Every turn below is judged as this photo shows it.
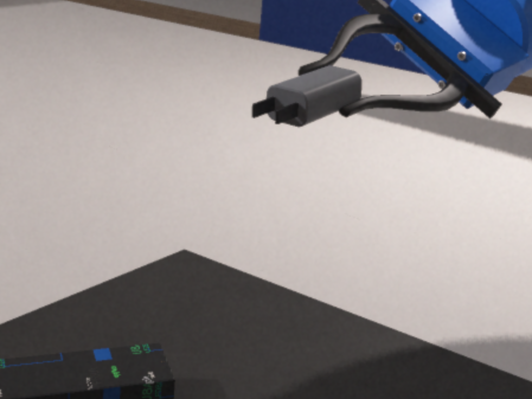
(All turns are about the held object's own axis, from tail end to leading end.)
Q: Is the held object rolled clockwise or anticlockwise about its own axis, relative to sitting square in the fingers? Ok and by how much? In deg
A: 29° anticlockwise
